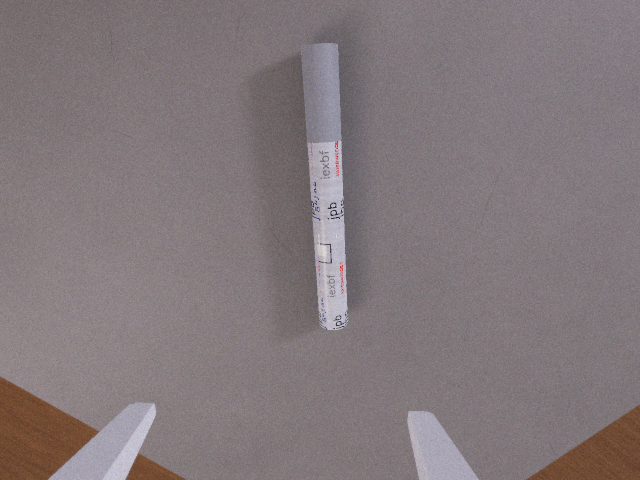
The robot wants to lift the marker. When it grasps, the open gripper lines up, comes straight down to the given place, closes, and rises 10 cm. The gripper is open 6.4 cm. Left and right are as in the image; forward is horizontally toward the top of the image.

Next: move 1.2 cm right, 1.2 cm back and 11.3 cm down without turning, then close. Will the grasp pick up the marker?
Yes.

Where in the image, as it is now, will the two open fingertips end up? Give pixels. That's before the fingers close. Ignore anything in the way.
(269, 265) and (385, 267)

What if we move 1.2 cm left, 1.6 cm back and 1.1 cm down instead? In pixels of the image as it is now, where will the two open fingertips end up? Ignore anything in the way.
(138, 420) and (354, 427)

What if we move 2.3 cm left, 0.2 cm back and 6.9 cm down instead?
(173, 287) and (322, 291)

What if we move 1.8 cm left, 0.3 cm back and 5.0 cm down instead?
(166, 312) and (332, 316)

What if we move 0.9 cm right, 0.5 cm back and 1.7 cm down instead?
(213, 375) and (426, 381)

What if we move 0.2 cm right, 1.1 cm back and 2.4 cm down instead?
(200, 376) and (397, 382)

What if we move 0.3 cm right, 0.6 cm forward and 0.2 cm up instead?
(160, 393) and (424, 401)

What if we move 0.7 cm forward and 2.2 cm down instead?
(184, 334) and (394, 339)
